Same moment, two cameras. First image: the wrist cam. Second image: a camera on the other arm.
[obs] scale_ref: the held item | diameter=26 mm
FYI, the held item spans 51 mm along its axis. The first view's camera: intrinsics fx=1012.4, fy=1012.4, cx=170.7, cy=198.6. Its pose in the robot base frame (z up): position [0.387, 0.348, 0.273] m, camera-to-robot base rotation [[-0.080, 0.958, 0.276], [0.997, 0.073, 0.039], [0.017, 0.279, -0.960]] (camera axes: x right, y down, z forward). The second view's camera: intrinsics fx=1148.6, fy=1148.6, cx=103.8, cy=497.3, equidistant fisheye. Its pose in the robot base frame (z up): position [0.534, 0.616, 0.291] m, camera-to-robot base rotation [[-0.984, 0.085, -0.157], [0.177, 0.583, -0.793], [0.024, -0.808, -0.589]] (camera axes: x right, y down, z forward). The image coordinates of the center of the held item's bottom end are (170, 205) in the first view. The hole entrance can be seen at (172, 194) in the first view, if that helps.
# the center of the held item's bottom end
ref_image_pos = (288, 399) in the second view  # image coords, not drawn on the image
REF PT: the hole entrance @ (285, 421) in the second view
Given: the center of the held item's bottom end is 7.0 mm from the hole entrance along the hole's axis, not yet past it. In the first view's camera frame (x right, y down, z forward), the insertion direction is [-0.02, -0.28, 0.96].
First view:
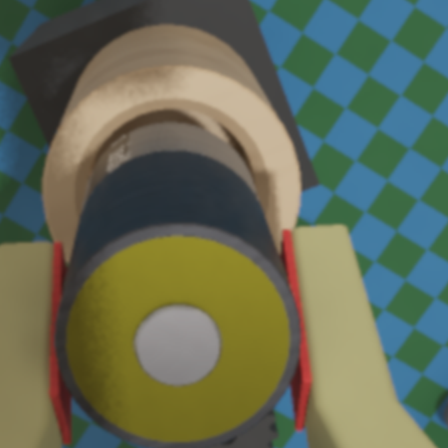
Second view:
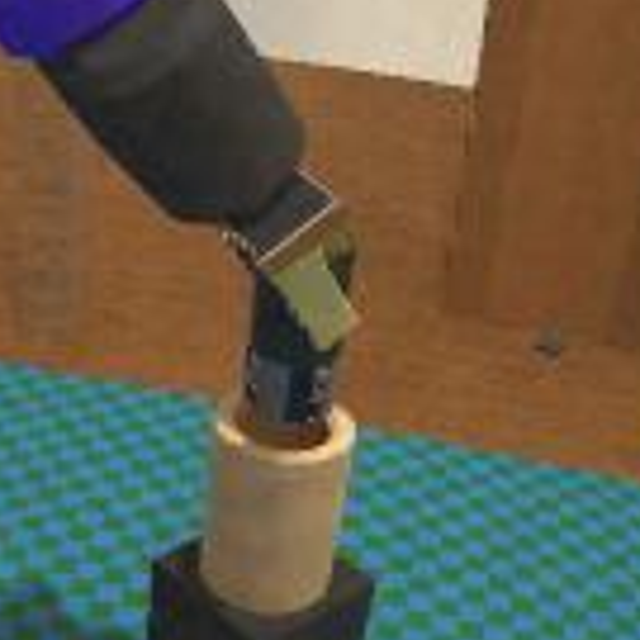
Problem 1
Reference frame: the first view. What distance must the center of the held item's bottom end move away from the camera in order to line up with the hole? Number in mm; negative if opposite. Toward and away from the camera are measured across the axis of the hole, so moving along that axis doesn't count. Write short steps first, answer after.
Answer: The first view: leading end at (170, 205), hole at (172, 194)
The second view: leading end at (288, 399), hole at (285, 421)
Let g be the gap along the axis, d the offset away from the first view's camera, and s the offset to the right in the first view
s ≈ -0.3 mm
In the first view it looks 1.7 mm out along the axis: 0.27 g + 0.96 d = 1.7
In the second view it looks 6.2 mm out along the axis: 0.85 g - 0.26 d - 0.45 s = 6.2
Solving: g = 7.1 mm, d = -0.2 mm
Answer: 0.2
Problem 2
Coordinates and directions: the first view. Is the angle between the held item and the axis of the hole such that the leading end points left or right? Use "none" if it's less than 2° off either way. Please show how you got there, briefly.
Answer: Leading end at (170, 205)
50 mm back along its center line: (178, 342)
If it were straight, that would be at (178, 342)
The difference has a component of 0.0 px left
At about 9.58 px/mm, that's 0.0 / 9.58 = 0.0 mm
Its tail end leans asin(0.0 / 50) = 0° that way
Answer: none
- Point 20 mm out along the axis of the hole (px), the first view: (174, 233)
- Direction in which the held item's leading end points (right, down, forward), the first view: [-0.02, -0.28, 0.96]
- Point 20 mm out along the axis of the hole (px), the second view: (293, 359)
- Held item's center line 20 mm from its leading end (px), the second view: (295, 337)
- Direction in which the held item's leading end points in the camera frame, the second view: [-0.02, 0.81, 0.59]
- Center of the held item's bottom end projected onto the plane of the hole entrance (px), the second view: (285, 420)
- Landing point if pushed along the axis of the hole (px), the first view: (169, 193)
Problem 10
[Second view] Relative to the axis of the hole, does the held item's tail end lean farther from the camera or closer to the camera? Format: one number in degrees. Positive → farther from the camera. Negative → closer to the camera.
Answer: 0
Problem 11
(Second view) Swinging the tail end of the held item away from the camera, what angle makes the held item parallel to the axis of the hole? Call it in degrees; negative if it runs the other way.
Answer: 0
